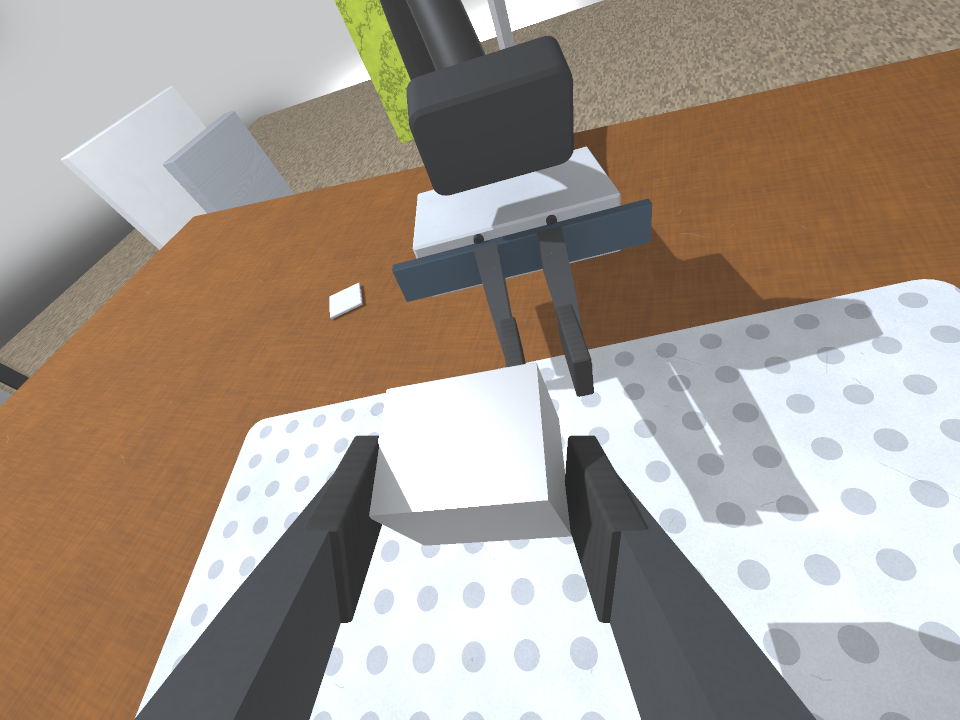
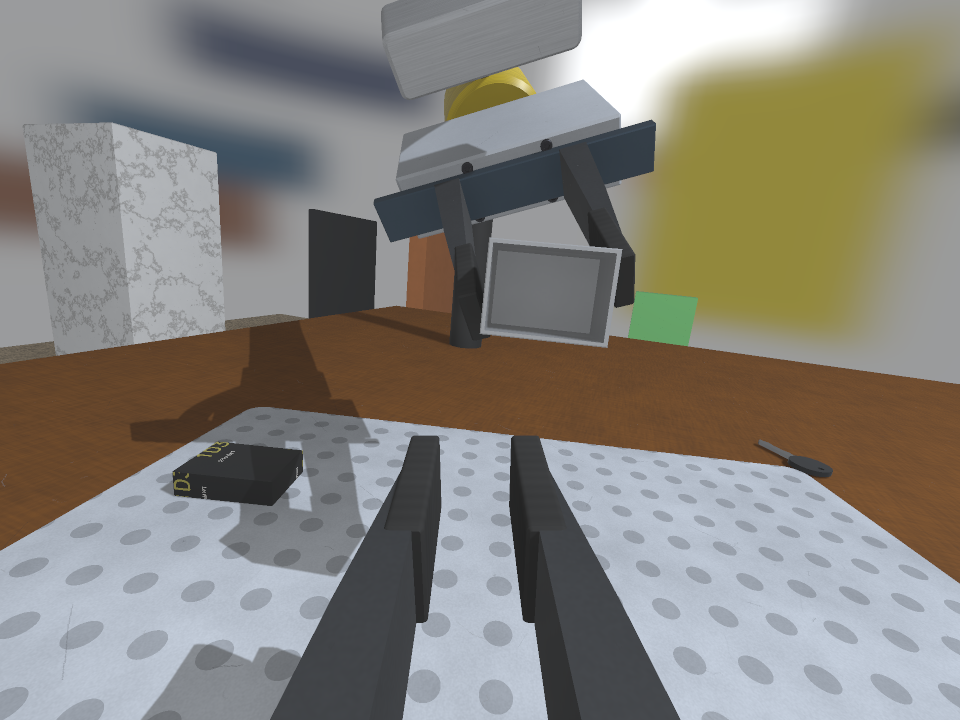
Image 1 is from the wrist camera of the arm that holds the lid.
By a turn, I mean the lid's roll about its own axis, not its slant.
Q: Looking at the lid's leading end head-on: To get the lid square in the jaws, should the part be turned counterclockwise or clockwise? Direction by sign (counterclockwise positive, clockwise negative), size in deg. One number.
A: 19
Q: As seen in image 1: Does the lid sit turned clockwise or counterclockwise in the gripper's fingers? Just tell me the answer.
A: counterclockwise
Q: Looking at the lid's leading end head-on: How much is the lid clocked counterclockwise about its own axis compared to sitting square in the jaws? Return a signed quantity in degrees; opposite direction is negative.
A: -19
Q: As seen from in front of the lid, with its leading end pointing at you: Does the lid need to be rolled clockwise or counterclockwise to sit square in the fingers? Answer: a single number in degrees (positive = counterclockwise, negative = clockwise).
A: 19
